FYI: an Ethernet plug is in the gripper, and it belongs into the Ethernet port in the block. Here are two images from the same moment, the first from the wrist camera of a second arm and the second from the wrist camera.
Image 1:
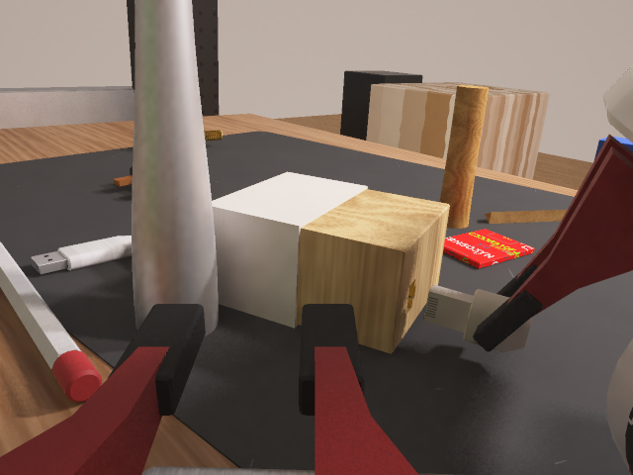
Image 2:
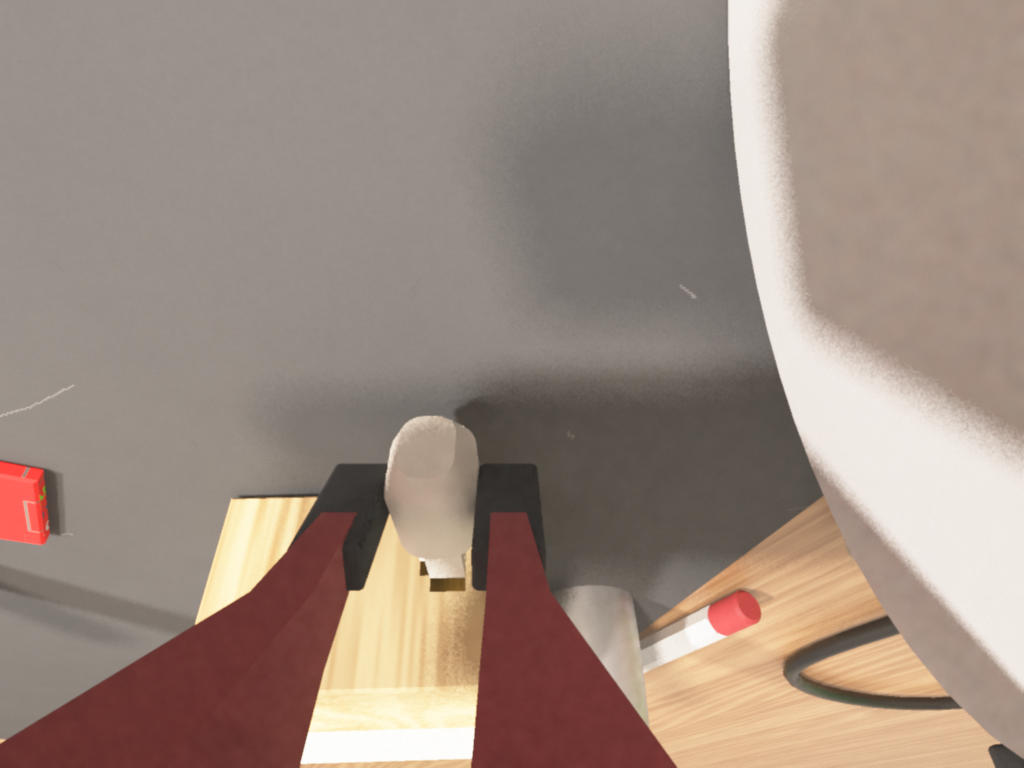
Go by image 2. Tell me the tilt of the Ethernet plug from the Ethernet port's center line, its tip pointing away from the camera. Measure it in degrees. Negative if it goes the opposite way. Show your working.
If it were straight, the Ethernet plug would be seen about 24° from end-on
It's seen about 26° from end-on
Its back end leans 26 - 24 = 2° away from the camera, so its tip points towards the camera
Final answer: -2

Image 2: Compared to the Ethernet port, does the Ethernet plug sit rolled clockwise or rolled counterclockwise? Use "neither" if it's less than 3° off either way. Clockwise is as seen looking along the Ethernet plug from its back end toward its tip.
neither

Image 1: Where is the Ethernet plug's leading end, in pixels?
(428, 302)

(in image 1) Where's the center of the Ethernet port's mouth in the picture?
(410, 296)

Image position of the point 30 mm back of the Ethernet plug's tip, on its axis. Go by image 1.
(514, 327)

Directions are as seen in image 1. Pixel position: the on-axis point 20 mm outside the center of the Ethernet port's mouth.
(465, 311)

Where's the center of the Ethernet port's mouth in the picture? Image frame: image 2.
(448, 561)

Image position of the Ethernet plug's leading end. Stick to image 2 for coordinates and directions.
(449, 549)

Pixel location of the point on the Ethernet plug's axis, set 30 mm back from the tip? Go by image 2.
(430, 462)

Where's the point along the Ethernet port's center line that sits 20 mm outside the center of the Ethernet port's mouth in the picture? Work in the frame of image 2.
(439, 517)

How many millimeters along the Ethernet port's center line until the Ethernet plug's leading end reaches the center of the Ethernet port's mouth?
6.7 mm

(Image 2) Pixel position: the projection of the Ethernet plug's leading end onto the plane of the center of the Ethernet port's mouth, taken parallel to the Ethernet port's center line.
(452, 562)

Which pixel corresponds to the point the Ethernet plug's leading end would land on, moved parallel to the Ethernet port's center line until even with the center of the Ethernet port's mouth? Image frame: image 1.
(410, 297)

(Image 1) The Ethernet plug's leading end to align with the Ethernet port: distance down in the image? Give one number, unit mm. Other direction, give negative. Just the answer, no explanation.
-0.2

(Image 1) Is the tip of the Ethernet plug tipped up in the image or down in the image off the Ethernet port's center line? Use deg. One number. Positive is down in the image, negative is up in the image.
-2

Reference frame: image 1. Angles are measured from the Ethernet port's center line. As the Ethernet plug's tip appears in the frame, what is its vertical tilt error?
Tip tilted up

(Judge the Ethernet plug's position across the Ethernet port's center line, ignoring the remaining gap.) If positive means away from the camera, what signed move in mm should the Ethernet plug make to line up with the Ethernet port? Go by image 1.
+0.8 mm

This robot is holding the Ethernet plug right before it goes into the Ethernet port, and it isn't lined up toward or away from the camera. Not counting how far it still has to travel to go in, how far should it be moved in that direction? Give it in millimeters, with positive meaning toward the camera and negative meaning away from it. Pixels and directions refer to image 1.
-0.8 mm
